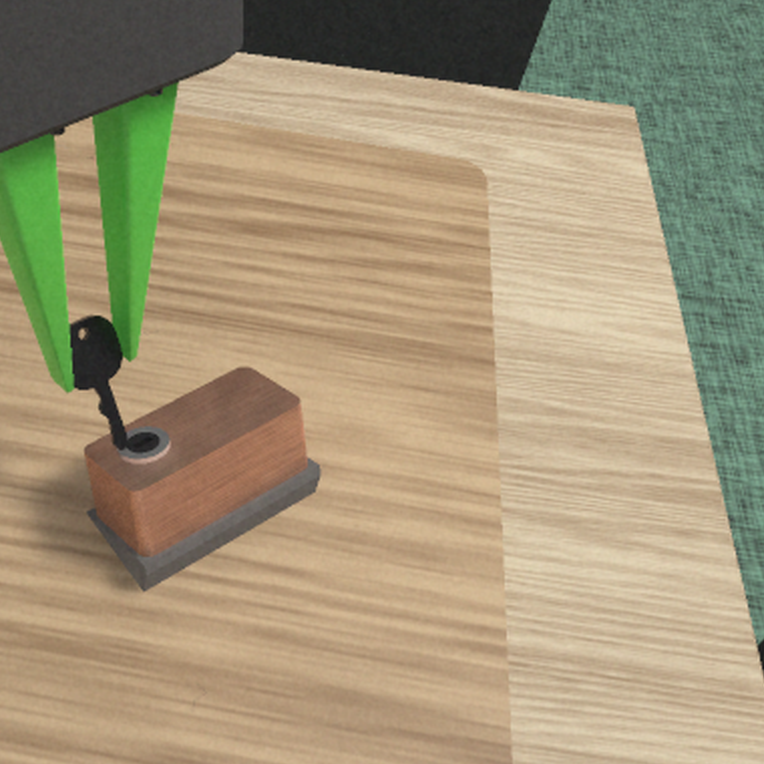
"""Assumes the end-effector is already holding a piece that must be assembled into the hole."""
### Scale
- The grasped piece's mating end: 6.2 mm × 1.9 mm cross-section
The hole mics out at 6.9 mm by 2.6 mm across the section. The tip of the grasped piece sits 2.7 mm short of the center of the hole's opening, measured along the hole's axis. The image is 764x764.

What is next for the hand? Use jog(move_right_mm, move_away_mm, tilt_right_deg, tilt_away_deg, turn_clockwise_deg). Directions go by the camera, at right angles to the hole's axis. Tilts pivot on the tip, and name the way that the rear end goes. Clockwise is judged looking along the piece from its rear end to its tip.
jog(7.5, 5.4, 8, -14, 2)
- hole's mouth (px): [143, 442]
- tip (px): [122, 449]
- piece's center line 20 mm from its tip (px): [104, 397]
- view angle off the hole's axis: 55°
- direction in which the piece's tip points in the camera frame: [0.31, 0.93, 0.22]
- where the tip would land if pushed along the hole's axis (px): [123, 455]
